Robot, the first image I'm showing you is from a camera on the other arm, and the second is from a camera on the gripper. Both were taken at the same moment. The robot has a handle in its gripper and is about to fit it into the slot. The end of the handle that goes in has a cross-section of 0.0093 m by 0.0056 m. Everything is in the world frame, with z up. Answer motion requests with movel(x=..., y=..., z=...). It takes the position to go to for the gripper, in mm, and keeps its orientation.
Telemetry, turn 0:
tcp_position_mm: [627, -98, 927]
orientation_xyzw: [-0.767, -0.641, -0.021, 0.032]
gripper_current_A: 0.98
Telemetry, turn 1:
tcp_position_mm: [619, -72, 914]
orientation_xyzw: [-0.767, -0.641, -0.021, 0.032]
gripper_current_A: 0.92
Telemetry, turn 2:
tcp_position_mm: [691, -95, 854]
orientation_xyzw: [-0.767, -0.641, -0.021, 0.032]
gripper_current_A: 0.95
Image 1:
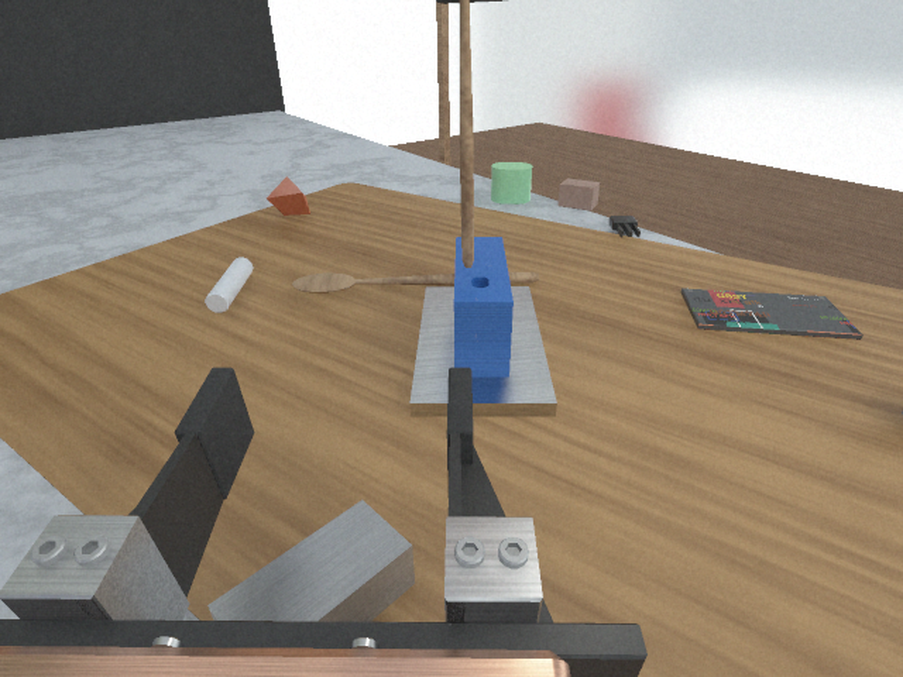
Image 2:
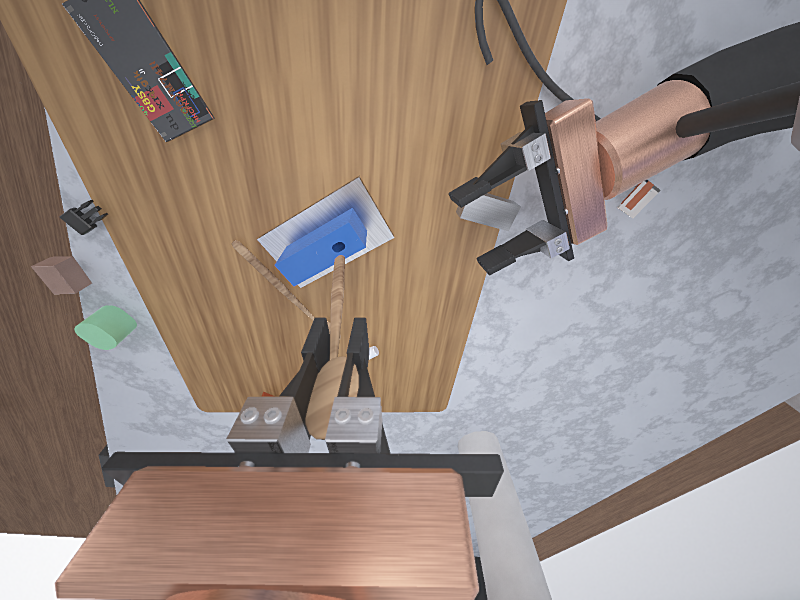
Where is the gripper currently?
[691, -95, 854]
